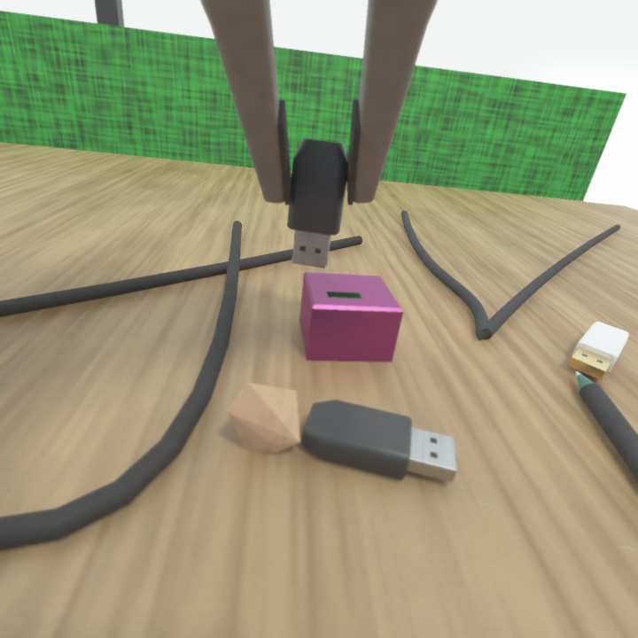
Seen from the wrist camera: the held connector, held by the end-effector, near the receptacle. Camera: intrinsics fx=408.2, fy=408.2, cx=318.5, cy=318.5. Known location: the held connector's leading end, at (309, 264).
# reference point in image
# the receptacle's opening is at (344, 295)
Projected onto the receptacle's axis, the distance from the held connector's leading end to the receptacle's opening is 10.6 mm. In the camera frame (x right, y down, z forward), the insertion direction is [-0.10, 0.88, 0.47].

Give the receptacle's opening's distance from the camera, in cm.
14.9 cm
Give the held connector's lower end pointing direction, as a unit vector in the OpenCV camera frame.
[-0.12, 0.91, 0.40]
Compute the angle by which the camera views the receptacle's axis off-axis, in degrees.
65.7°
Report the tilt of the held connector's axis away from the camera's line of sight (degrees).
74.1°
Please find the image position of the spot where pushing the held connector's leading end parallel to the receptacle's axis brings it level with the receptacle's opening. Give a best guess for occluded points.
(306, 292)
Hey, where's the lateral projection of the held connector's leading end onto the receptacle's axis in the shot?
(348, 267)
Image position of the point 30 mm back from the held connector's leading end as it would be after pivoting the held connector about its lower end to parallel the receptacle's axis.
(318, 174)
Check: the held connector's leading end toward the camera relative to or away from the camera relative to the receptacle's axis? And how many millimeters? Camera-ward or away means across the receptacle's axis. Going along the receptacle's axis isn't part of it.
toward, 1.3 mm
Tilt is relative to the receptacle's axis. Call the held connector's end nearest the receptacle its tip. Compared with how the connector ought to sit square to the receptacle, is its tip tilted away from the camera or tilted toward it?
Toward it
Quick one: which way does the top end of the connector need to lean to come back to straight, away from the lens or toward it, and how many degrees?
Toward the lens, 4.8°
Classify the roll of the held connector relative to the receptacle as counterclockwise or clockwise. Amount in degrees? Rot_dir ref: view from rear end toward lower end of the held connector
clockwise, 17.0°
